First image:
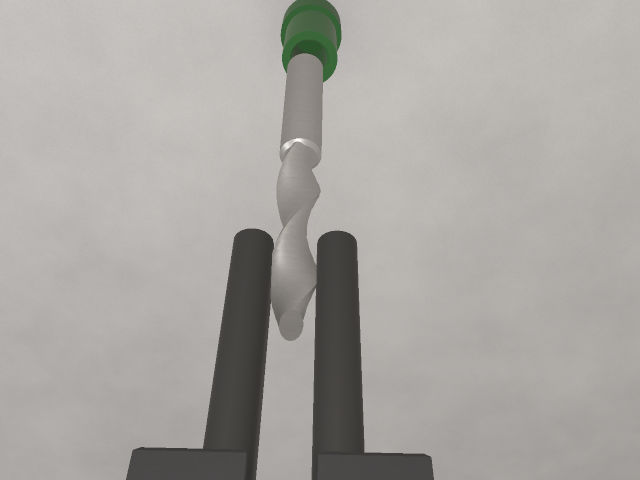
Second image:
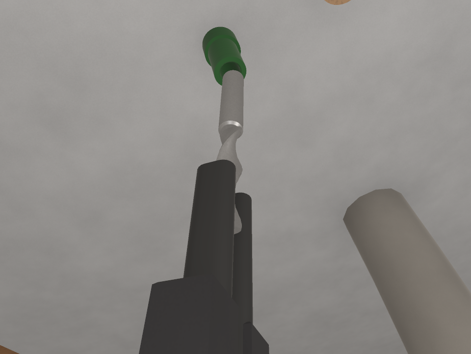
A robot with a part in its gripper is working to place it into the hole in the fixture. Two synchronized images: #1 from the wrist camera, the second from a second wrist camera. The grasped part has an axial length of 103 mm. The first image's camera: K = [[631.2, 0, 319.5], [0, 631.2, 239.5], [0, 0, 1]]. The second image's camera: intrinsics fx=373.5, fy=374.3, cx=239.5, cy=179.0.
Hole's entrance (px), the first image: (309, 59)
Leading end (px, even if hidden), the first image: (305, 67)
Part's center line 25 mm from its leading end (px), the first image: (302, 112)
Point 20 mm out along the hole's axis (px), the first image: (308, 79)
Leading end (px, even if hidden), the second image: (233, 78)
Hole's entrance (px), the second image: (230, 72)
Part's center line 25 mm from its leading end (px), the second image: (231, 105)
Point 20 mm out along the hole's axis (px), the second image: (236, 89)
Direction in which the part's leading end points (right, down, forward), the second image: [0.01, -0.73, 0.69]
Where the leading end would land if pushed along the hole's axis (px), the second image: (230, 70)
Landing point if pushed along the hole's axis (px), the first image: (306, 58)
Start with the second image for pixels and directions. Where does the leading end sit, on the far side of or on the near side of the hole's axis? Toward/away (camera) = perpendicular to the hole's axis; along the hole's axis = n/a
Near side
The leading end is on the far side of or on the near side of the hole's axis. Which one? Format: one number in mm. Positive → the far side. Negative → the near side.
-1.2
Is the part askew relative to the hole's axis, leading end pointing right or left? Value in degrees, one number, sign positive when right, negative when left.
13
